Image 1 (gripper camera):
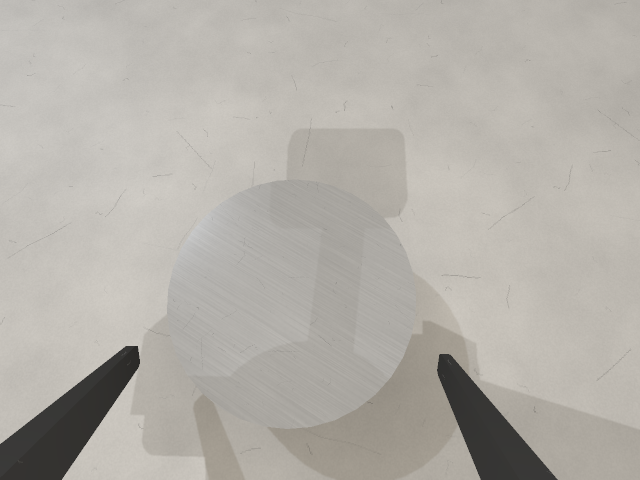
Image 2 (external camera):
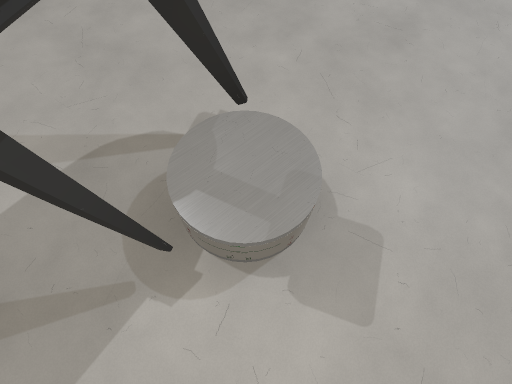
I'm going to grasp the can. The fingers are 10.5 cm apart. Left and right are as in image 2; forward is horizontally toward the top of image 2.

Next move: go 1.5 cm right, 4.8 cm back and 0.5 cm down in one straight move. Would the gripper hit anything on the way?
Yes
